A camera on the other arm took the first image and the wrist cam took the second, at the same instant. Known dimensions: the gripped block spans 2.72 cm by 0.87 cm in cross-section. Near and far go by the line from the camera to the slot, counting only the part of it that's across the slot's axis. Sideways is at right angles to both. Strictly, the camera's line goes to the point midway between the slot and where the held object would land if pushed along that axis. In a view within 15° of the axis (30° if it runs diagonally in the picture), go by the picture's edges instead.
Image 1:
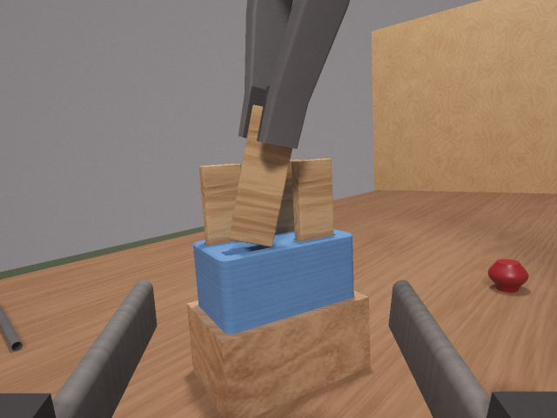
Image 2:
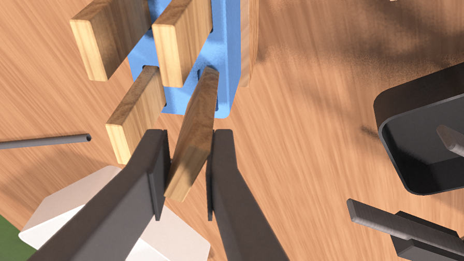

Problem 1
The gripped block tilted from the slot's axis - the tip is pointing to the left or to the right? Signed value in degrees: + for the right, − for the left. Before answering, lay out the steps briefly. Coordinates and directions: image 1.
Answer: Tip at [250, 241]
50 mm back along its center line: [265, 162]
If it were straight, that would be at [245, 160]
The difference has a component of 20.4 px to the right
At about 1.67 px/mm, that's 20.4 / 1.67 = 12.2 mm
Its rear end leans asin(12.2 / 50) = 14° that way, so its tip points to the left
Answer: -14
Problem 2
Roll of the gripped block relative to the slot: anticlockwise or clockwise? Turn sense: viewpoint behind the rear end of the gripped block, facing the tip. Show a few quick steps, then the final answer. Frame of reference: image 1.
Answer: Across its tip, its midline runs from [230, 238] to [271, 245]
Matched to the slot, that would run from [231, 241] to [268, 242]
So it's rolled about 27° clockwise
Answer: Clockwise
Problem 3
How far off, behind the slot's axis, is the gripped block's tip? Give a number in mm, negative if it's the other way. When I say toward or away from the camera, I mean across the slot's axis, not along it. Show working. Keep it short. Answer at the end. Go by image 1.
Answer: Image 1: tip at [250, 241], slot at [246, 249]
Image 2: tip at [203, 88], slot at [208, 91]
Let g be the gap along the axis, d the offset away from image 1's camera, and s the offset to the right in image 1
s ≈ 3.3 mm
In image 1 it looks 4.8 mm out along the axis: 0.97 g + 0.25 d = 4.8
In image 2 it looks -3.2 mm across the axis (right is positive): -1.0 d + 0.04 s = -3.2
Solving: g = 4.1 mm, d = 3.3 mm
Answer: 3.3
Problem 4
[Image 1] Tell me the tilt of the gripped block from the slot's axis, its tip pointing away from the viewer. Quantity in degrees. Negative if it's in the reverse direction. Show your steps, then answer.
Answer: If it were straight, the gripped block would be seen about 77° from end-on
It's seen about 73° from end-on
Its rear end leans 77 - 73 = 4° toward the viewer, so its tip points away from the viewer
Answer: 4
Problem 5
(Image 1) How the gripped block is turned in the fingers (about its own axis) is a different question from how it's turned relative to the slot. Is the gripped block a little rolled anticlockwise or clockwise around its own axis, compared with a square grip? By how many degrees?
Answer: 27 deg clockwise
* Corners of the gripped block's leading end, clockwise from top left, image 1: [230, 236], [271, 243], [271, 247], [229, 239]
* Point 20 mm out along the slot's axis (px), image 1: [243, 217]
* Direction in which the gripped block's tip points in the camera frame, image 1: [-0.20, 0.96, 0.19]
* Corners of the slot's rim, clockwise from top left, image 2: [196, 68], [215, 70], [218, 111], [201, 110]
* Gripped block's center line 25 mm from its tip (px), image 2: [199, 108]
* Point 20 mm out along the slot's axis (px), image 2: [199, 112]
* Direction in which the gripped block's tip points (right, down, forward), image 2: [0.01, -0.50, 0.86]
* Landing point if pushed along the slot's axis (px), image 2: [204, 84]
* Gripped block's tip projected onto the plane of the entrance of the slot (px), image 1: [251, 248]
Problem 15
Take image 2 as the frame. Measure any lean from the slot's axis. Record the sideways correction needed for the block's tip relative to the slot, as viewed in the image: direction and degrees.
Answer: Right, 5°
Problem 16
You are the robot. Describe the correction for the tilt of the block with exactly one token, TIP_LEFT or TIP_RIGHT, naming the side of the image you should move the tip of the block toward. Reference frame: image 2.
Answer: TIP_RIGHT
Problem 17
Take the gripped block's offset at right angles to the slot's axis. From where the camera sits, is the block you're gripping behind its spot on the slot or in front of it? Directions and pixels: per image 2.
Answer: In front
